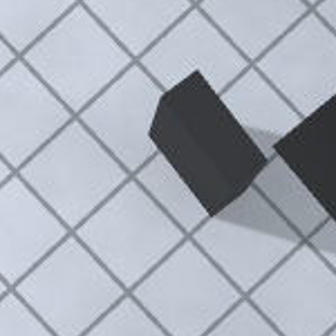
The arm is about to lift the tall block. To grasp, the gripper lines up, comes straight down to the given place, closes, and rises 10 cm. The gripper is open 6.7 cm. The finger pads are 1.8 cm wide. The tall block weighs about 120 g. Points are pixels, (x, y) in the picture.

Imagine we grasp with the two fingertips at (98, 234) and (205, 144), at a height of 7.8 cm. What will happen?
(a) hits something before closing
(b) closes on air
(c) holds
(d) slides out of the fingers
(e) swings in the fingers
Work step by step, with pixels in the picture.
Way in: a finger hits the tall block at (202, 120).
Answer: a
